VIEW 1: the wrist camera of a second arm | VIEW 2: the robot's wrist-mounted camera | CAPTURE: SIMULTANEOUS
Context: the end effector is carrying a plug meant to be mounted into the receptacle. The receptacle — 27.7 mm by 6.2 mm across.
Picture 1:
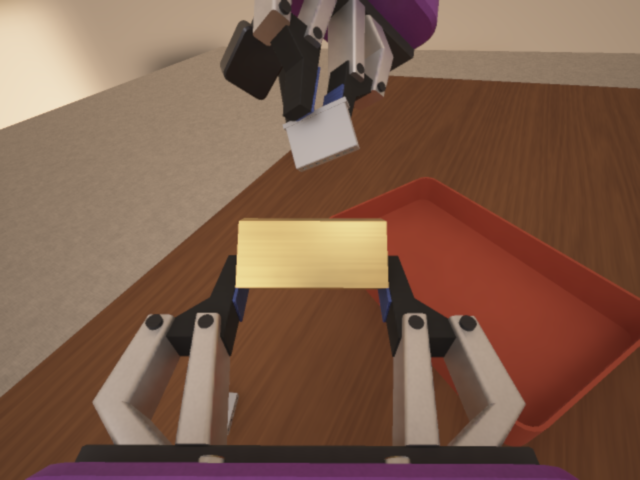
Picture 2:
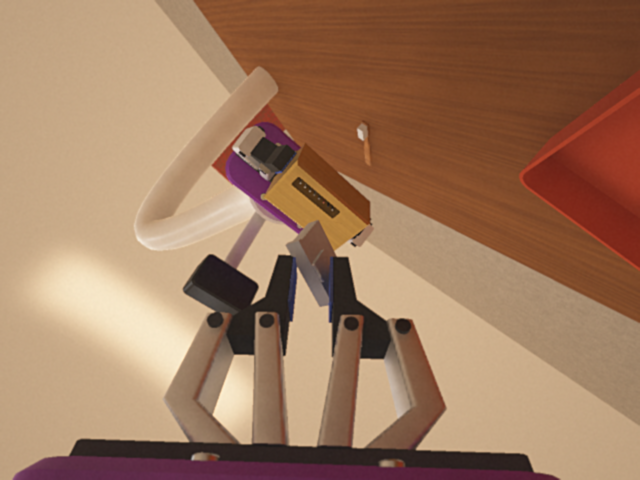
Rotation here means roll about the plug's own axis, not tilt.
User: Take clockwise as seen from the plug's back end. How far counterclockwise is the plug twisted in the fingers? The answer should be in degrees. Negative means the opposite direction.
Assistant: 29
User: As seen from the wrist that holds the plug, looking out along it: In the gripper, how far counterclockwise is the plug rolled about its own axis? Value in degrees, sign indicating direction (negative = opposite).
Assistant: 29
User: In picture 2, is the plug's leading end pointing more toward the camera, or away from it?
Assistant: away
